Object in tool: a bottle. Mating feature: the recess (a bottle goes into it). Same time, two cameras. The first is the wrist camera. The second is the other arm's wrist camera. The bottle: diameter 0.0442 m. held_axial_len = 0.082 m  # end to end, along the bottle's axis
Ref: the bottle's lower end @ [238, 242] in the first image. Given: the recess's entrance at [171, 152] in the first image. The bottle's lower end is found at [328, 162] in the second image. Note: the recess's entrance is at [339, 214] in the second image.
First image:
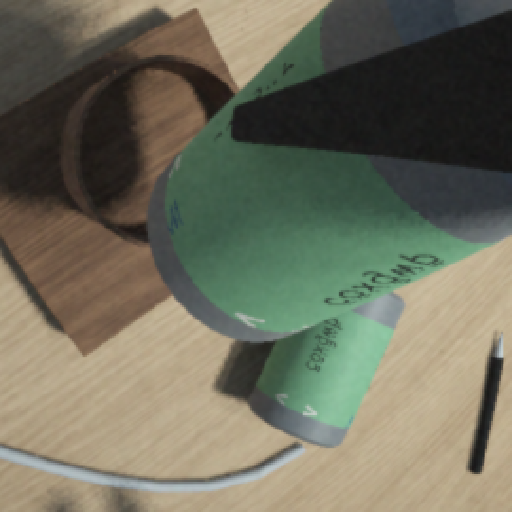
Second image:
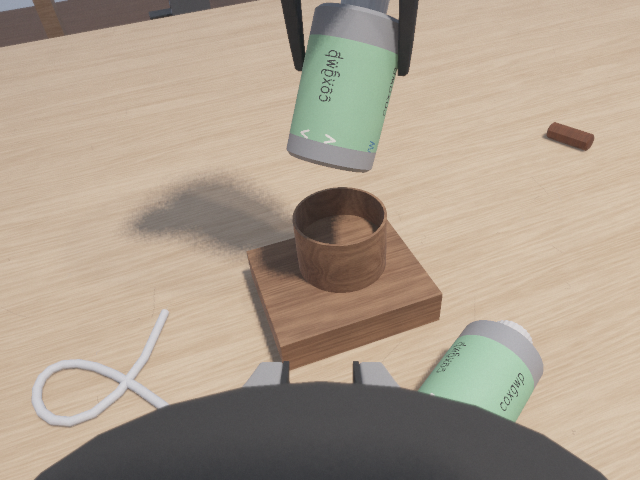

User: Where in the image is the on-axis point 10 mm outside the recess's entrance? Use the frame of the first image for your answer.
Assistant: [182, 153]
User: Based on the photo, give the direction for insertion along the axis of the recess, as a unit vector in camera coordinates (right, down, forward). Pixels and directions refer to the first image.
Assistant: [-0.50, -0.03, 0.87]
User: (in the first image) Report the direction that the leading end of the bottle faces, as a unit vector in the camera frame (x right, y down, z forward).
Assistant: [-0.60, 0.45, 0.66]
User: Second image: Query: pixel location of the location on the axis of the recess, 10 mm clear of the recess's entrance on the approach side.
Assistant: [338, 201]
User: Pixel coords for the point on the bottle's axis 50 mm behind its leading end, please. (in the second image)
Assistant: [351, 59]
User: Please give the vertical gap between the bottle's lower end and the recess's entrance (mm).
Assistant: 48 mm
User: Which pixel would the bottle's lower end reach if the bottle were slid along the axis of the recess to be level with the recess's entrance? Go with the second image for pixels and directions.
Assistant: [333, 234]
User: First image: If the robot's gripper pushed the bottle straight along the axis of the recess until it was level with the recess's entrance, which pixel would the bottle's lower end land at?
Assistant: [171, 218]
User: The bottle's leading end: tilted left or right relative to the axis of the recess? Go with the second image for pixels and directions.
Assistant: left
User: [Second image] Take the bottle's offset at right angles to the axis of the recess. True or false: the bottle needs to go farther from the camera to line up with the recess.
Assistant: True
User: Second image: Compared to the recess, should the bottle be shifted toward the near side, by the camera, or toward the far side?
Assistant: Toward the far side, 18 mm.
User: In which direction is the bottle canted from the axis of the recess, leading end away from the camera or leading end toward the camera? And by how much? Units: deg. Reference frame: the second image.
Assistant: toward, 26.0°
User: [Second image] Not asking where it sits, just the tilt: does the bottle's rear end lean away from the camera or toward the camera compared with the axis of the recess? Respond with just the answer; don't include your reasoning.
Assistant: away
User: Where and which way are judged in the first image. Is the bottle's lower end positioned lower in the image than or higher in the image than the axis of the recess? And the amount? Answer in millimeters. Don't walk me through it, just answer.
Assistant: lower, 18 mm
